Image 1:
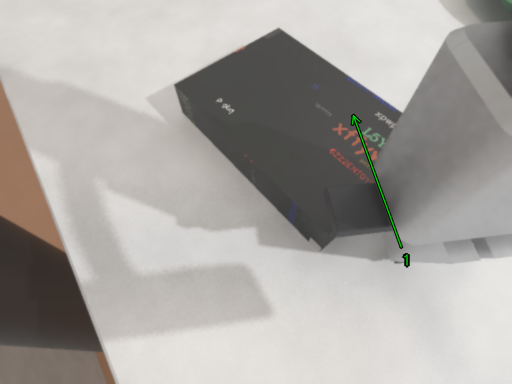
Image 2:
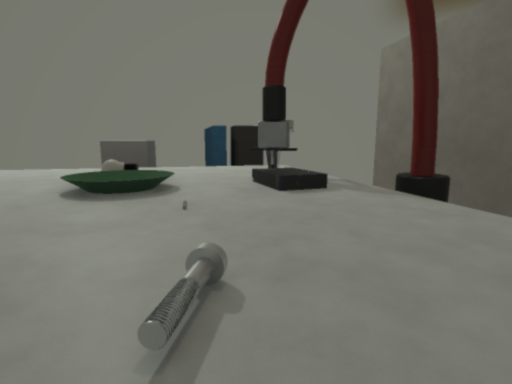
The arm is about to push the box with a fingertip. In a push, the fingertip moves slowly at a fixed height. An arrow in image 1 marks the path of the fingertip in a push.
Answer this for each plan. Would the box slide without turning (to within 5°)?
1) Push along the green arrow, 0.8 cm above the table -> No.
